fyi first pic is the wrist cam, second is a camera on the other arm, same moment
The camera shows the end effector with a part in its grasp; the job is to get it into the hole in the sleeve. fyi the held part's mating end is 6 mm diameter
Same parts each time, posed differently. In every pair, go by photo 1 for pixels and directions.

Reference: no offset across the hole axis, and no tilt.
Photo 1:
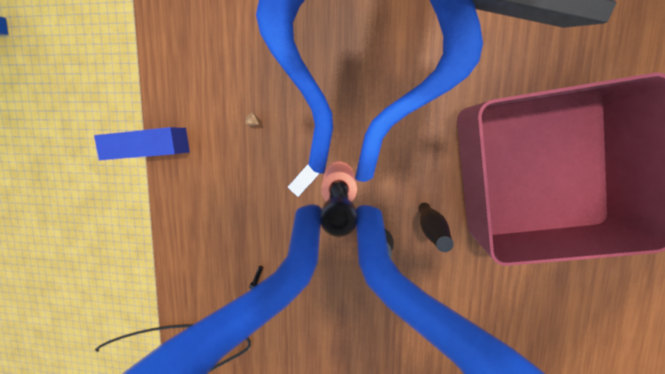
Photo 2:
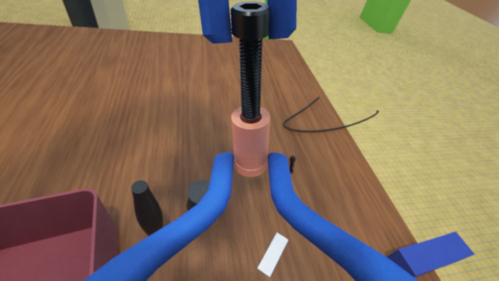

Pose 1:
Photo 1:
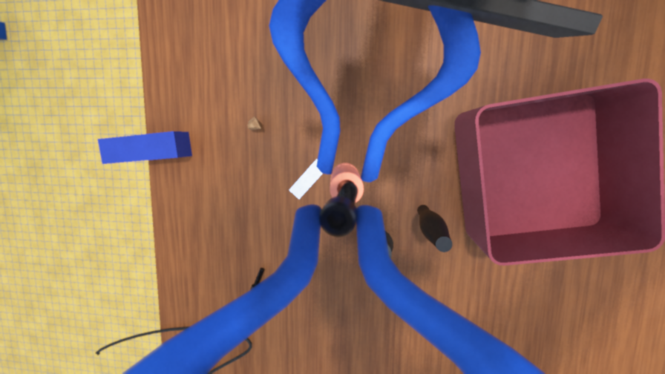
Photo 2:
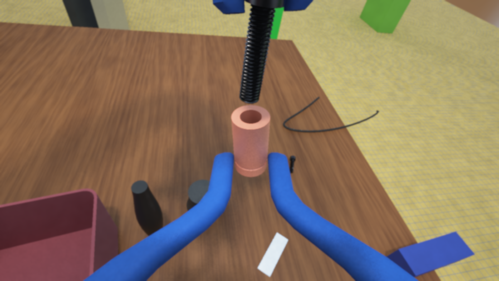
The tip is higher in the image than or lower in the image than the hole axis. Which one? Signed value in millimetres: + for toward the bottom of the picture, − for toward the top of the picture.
-1.4
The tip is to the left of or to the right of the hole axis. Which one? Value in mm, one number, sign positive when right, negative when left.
0.8
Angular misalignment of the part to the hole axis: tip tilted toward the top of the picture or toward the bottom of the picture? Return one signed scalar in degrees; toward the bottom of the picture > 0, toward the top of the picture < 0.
-0.8
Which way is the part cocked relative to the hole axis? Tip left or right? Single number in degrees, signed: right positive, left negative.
8.2
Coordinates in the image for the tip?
(349, 190)
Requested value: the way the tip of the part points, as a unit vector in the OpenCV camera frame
[0.15, -0.24, 0.96]

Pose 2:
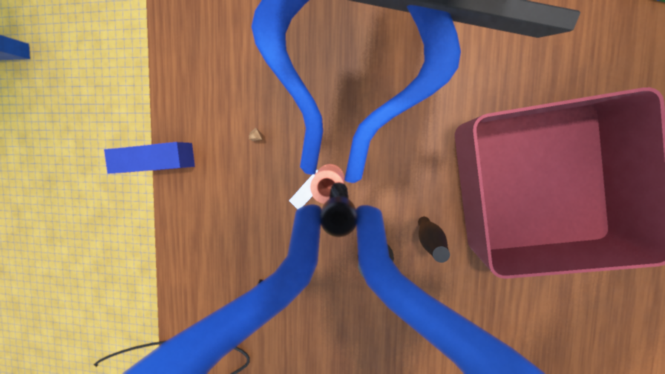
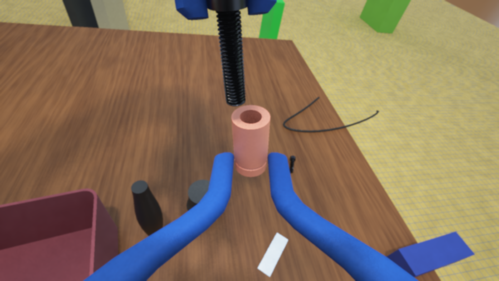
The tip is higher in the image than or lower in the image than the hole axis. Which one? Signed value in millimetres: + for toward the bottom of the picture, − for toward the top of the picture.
-0.2
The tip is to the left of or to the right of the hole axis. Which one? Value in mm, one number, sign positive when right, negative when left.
4.5
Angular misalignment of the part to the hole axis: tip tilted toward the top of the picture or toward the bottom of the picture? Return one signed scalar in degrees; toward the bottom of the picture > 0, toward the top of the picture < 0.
-3.7
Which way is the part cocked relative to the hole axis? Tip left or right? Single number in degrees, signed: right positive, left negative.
-1.2
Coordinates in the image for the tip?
(339, 190)
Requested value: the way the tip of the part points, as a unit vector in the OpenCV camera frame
[0.02, -0.24, 0.97]

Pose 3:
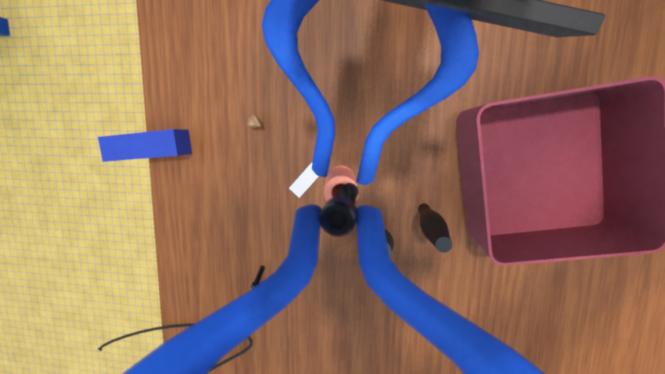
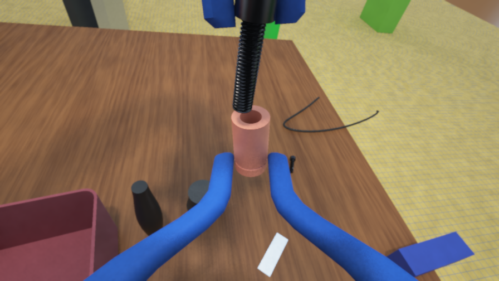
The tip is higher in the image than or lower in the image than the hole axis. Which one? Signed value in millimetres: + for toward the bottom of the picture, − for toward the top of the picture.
-2.1
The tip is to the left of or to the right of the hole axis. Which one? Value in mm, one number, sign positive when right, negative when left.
3.0
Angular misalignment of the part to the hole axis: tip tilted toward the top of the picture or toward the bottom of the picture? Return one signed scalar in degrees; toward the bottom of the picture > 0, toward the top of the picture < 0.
0.4
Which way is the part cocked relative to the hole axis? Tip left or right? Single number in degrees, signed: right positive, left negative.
7.9
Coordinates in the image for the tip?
(350, 190)
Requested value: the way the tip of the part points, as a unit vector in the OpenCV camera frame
[0.15, -0.23, 0.96]

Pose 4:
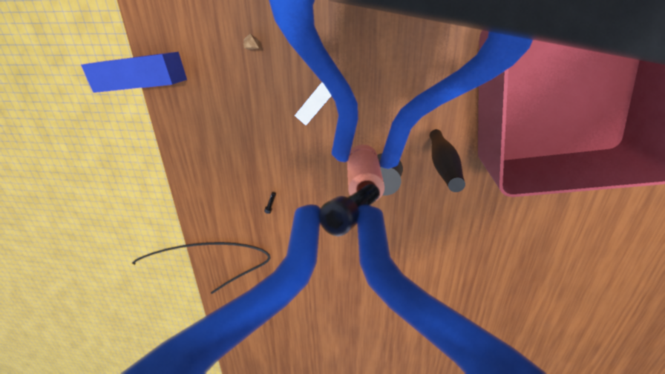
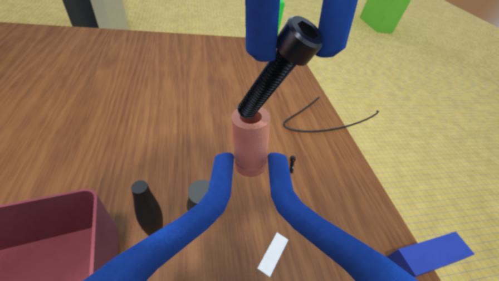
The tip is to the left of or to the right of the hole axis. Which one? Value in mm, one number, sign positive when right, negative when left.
1.6
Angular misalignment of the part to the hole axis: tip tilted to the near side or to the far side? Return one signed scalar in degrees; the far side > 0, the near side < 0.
22.7
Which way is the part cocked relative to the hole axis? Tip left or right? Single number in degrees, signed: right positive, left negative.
20.0
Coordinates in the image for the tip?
(371, 192)
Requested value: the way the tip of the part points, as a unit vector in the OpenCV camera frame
[0.41, -0.21, 0.89]

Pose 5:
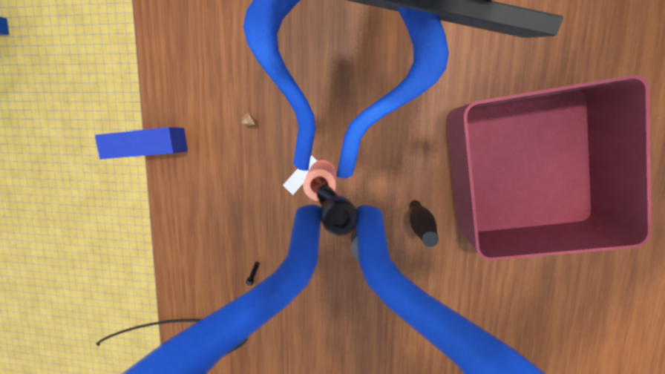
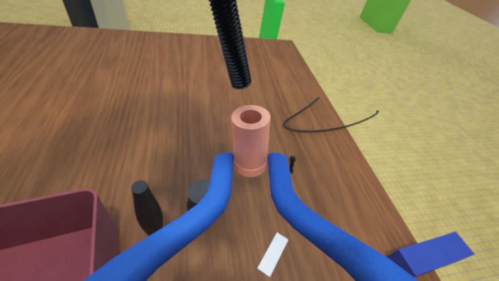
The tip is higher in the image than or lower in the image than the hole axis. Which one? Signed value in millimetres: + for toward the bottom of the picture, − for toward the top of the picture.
-0.1
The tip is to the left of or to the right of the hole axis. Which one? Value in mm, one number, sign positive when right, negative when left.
2.7
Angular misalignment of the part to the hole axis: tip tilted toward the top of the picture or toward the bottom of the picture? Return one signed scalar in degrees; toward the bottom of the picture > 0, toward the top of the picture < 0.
2.8
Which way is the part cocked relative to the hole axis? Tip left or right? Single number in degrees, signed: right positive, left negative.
-9.9
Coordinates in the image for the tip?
(325, 193)
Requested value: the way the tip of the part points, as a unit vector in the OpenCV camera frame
[-0.16, -0.19, 0.97]
